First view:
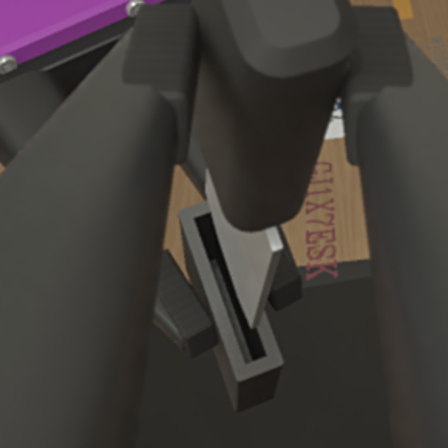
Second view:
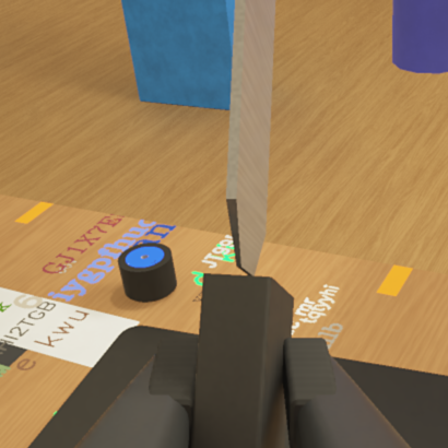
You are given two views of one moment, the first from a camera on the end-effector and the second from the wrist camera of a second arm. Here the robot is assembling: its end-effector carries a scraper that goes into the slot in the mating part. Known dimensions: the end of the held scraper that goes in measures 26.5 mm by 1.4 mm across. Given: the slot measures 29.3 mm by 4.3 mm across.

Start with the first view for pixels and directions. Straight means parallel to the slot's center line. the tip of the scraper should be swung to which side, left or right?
right

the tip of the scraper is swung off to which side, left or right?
left

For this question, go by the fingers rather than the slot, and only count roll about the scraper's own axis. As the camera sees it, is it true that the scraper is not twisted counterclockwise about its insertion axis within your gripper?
No

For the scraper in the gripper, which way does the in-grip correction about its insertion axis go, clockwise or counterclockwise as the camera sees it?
clockwise

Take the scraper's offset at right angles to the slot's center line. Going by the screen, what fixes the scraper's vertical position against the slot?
Bring it lower

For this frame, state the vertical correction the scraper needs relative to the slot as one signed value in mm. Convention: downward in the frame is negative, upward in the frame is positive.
-2.9 mm

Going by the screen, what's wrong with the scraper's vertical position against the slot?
It's high
